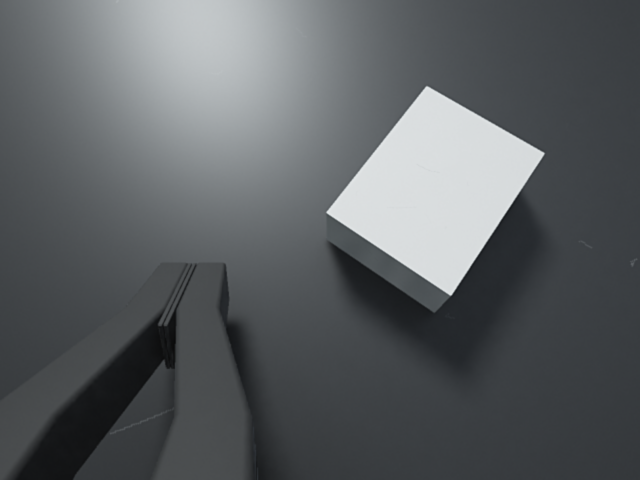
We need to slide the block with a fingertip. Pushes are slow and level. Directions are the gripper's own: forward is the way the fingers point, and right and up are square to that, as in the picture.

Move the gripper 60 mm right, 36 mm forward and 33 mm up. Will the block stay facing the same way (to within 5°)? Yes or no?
No
